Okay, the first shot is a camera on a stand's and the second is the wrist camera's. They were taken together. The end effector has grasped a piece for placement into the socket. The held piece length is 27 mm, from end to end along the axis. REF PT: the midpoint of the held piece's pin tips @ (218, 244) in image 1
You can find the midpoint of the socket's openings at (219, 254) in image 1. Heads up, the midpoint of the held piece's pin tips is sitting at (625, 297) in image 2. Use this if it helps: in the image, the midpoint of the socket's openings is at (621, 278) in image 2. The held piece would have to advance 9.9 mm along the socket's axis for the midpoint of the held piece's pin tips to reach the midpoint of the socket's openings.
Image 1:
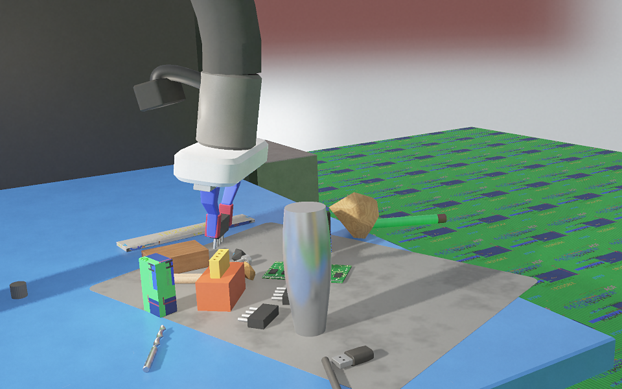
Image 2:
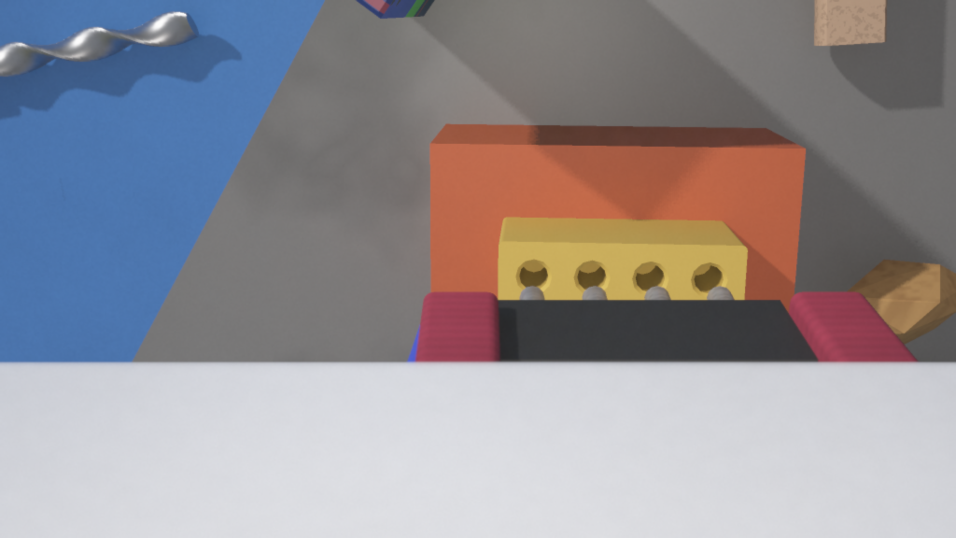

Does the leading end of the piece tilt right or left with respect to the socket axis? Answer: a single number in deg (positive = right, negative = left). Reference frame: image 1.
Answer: -9
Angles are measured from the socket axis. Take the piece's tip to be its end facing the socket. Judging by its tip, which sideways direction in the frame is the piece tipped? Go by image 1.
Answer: Left
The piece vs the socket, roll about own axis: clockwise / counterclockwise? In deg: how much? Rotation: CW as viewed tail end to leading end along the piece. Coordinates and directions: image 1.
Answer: 0 deg
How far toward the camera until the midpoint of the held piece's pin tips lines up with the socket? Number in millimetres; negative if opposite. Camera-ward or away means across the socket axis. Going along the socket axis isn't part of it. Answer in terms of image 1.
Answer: 0
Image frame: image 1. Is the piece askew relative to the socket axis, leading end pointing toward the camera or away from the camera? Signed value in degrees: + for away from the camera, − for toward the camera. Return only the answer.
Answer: 0
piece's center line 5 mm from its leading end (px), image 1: (218, 239)
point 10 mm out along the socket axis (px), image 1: (218, 244)
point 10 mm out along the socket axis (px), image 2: (627, 297)
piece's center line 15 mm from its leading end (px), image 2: (641, 349)
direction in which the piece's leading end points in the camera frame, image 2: [0.00, -0.38, 0.93]
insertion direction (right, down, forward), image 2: [0.05, -0.24, 0.97]
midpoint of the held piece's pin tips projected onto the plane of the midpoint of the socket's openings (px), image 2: (619, 278)
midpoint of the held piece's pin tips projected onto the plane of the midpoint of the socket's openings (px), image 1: (219, 254)
